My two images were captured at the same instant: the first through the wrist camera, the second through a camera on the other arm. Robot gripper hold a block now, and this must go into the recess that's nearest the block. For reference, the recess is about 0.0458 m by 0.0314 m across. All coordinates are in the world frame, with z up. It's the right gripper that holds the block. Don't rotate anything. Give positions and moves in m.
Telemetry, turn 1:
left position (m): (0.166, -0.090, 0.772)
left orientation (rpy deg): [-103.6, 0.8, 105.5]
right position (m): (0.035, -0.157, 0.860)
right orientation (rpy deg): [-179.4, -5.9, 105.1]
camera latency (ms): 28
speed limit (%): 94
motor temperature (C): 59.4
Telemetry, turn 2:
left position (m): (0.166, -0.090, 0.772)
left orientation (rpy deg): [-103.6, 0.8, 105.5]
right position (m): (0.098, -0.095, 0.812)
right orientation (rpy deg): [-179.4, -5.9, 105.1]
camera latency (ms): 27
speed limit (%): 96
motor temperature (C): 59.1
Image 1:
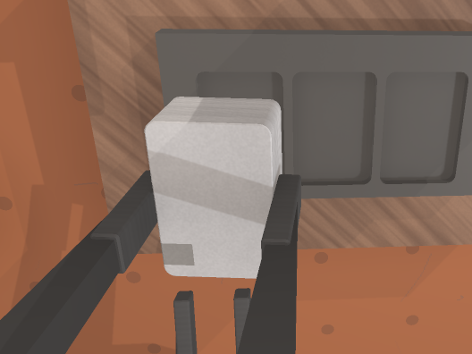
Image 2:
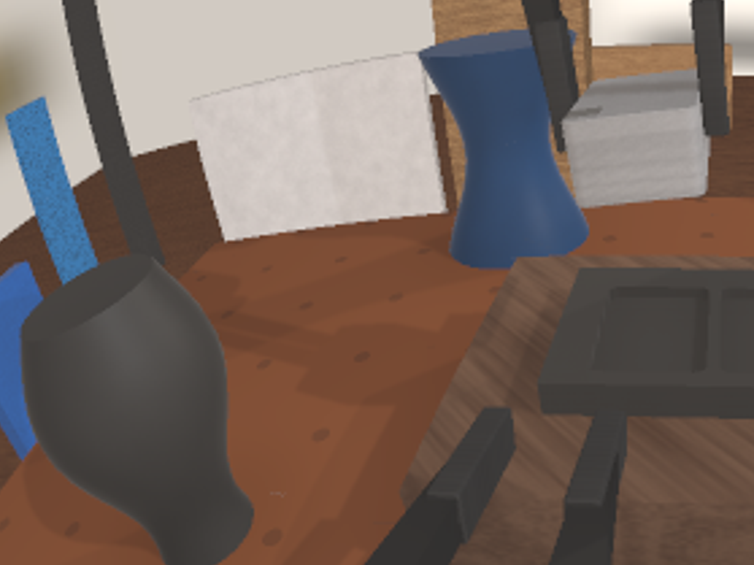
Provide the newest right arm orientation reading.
[-179.4, -5.9, 105.1]
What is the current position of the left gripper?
(0.166, -0.090, 0.772)
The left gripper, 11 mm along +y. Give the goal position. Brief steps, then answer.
Now at (0.166, -0.090, 0.772)
Move by (0.000, 0.011, 0.000)
x: 0.166 + 0.000 = 0.166
y: -0.090 + 0.011 = -0.079
z: 0.772 + 0.000 = 0.772
So: (0.166, -0.079, 0.772)
